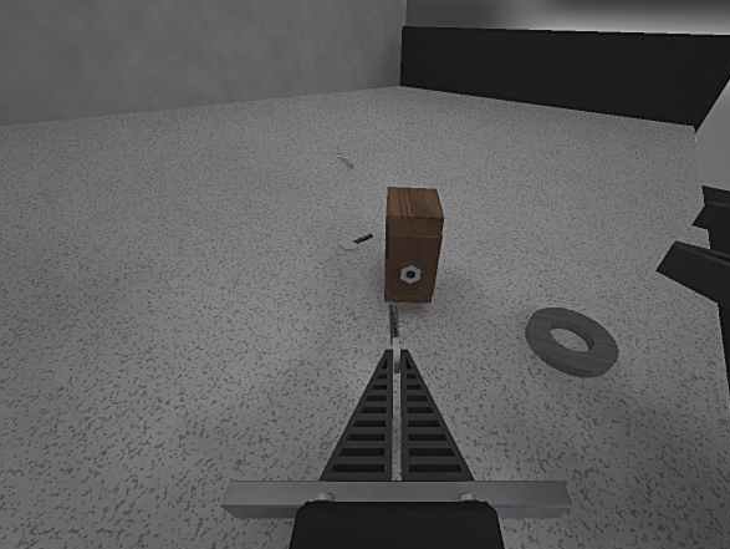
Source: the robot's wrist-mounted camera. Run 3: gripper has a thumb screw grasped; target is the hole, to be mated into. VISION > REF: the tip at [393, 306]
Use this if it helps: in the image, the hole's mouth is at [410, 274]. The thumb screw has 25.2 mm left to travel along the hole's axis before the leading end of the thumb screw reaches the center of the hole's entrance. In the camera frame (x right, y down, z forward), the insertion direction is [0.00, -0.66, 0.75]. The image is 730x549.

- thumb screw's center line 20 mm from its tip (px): [395, 345]
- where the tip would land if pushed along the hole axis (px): [393, 272]
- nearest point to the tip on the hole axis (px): [412, 308]
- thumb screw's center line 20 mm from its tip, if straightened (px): [392, 340]
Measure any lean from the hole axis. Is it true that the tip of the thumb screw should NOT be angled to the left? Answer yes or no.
yes
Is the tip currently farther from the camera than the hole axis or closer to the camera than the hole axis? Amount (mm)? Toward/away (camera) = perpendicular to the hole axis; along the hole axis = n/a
2 mm closer
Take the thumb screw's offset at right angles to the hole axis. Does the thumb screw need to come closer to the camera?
No.
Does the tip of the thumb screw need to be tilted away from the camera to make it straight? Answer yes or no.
yes
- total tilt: 9.7 deg
